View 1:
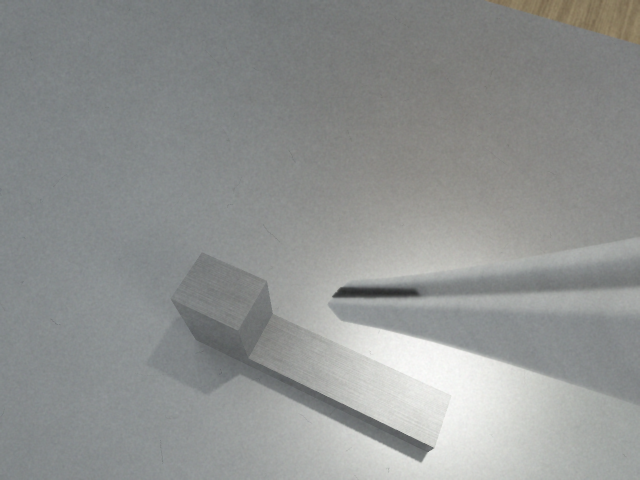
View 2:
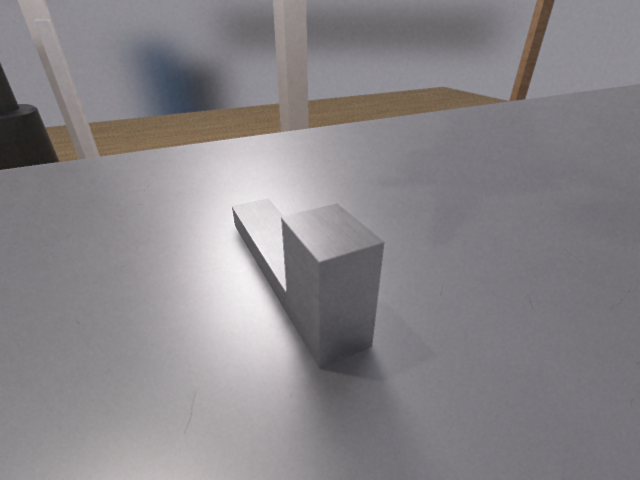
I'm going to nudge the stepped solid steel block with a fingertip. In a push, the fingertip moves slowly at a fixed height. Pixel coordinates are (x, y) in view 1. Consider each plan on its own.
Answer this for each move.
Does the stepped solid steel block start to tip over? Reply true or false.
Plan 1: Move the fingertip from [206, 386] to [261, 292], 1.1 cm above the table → false
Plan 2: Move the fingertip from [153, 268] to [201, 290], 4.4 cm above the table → false
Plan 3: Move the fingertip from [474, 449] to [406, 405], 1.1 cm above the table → false
